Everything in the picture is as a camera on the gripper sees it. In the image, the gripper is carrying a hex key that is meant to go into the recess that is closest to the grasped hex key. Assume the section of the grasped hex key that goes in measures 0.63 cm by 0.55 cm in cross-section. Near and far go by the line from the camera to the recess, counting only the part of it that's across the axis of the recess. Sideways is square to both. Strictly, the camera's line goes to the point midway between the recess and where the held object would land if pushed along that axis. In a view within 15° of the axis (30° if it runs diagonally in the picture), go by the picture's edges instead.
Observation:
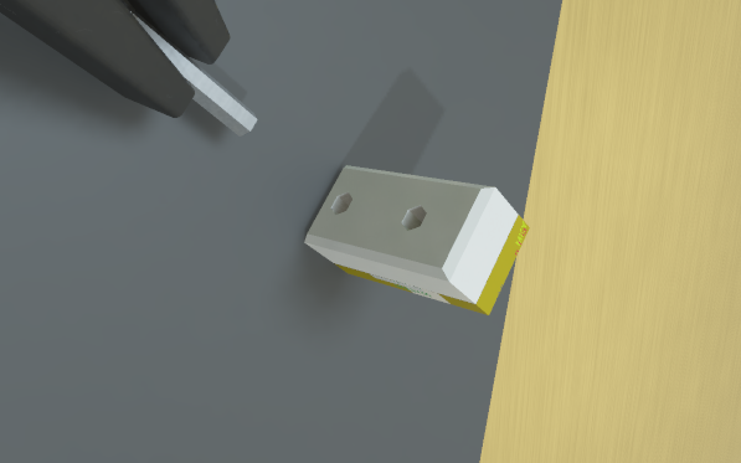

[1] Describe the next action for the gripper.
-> It's lined up and straight, so push it straight in.
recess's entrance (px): (341, 203)
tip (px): (248, 125)
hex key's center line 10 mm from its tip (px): (211, 95)
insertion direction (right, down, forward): [0.47, 0.41, 0.78]
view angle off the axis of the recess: 54 degrees
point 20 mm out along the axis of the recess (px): (286, 157)
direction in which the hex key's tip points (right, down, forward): [0.47, 0.41, 0.78]
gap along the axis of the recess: 32 mm
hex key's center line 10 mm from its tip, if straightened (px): (211, 95)
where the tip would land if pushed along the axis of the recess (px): (341, 203)
